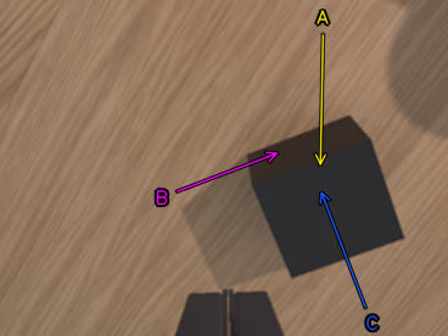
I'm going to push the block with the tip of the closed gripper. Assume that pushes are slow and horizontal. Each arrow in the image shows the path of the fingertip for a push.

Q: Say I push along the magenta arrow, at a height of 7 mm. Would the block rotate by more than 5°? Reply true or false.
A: true
